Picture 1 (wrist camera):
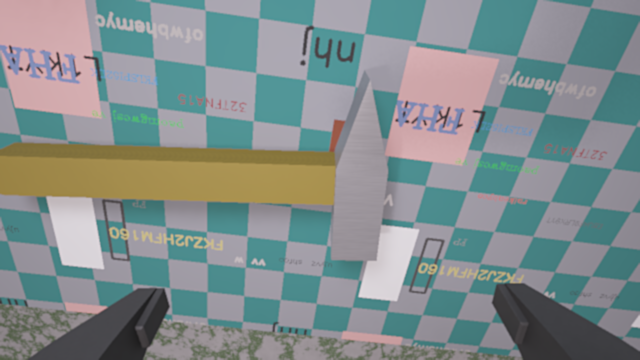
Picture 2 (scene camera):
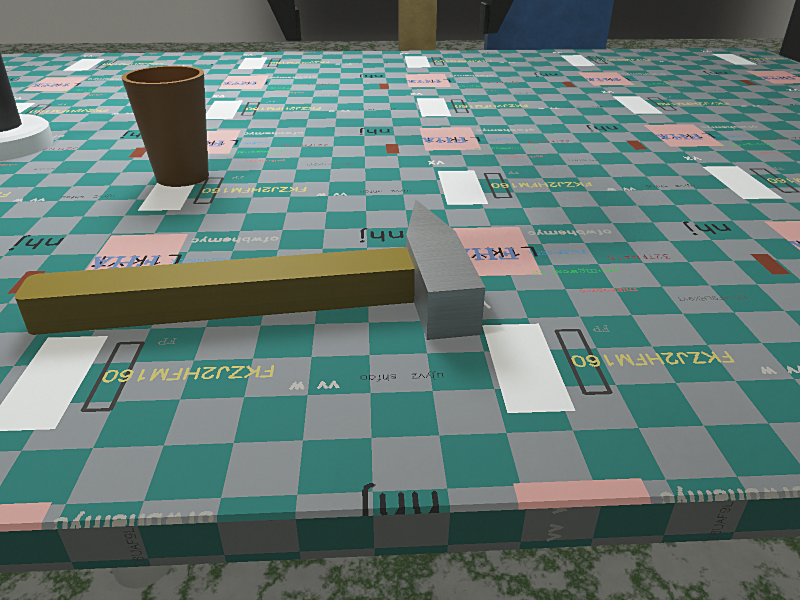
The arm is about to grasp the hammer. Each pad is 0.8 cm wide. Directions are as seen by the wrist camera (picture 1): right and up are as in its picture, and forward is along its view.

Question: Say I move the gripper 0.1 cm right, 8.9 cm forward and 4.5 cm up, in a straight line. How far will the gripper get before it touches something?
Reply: All the way
